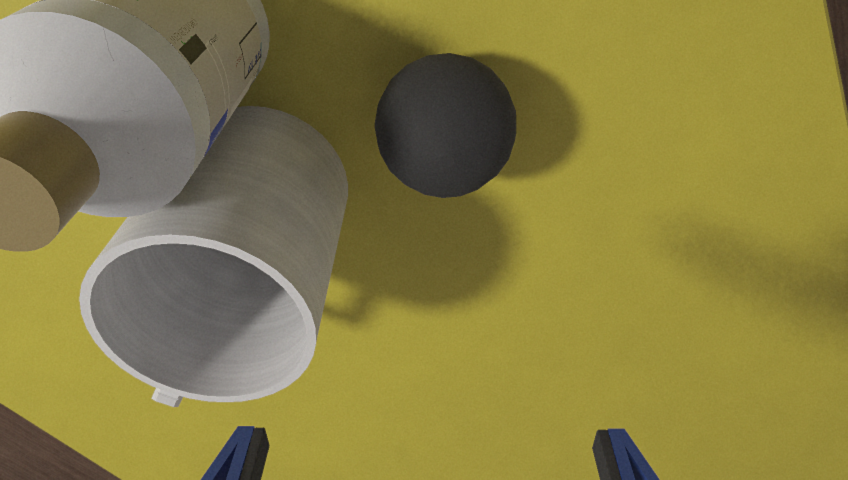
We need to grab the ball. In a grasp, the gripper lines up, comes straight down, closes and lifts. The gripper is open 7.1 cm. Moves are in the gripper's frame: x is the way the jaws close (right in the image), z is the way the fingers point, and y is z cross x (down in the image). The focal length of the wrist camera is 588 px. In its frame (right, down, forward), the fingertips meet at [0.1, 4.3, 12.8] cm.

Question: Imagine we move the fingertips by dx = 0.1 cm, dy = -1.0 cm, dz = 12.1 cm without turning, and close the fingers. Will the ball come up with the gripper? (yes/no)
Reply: no

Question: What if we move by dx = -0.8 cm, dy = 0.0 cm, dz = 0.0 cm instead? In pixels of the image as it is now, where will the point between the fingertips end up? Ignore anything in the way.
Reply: [391, 436]

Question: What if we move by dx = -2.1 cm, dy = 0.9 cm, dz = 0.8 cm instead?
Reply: [341, 429]
